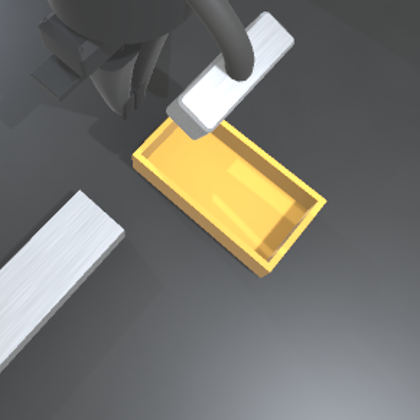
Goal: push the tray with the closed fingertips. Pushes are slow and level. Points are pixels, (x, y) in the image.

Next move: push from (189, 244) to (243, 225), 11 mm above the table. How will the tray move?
It slides, and turns counterclockwise by about 30° (seen from above).
